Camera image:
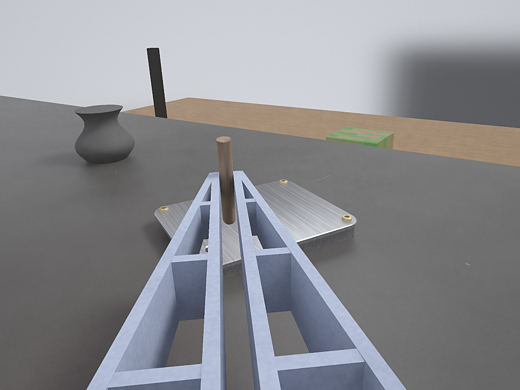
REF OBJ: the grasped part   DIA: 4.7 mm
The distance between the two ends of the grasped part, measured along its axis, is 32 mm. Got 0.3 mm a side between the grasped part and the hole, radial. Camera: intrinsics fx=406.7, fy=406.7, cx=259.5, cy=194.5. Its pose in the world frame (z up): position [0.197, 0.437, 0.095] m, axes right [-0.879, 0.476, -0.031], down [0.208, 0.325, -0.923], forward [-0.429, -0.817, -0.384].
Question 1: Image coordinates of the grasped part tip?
x=229, y=223
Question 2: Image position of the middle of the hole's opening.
x=211, y=248
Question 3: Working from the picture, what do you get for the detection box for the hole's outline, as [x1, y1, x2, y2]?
[204, 245, 217, 251]
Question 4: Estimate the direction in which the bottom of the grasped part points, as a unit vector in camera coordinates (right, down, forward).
[0.02, 0.85, 0.52]
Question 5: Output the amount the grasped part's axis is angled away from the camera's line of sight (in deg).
54.7°
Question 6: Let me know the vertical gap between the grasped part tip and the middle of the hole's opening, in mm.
21.8 mm
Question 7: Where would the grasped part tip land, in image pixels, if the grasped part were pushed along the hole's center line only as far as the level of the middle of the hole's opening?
x=233, y=275
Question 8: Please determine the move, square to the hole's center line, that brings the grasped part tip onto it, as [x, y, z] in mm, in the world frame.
[-0.6, -23.1, 0.0]
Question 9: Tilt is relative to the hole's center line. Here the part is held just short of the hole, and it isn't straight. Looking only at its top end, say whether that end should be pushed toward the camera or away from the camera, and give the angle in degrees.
Away from the camera, 8.9°
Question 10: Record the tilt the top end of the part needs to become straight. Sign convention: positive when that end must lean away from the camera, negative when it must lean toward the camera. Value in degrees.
8.9°
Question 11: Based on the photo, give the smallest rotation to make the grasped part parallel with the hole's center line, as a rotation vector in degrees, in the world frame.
[8, -4, 0]
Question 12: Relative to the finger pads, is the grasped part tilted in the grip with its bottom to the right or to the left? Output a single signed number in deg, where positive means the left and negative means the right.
-0.3
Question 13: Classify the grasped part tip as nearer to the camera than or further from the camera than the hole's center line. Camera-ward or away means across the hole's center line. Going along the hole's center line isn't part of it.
Nearer
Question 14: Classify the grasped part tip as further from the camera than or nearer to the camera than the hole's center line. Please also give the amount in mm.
Nearer, 21.8 mm
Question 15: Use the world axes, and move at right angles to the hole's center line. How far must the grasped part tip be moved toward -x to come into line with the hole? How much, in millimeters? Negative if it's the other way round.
0.6
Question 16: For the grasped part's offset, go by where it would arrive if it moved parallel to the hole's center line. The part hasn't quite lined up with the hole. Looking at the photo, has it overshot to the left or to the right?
It has overshot to the right.
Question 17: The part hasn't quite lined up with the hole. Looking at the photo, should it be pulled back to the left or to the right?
It should be pulled back to the left.
